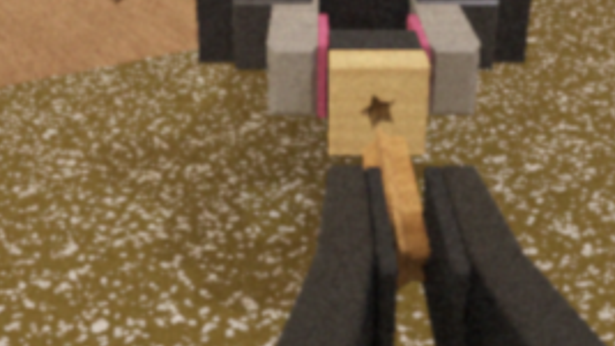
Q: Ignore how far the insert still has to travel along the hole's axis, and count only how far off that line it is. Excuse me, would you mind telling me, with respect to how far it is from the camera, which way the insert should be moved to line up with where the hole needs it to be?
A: Farther from the camera
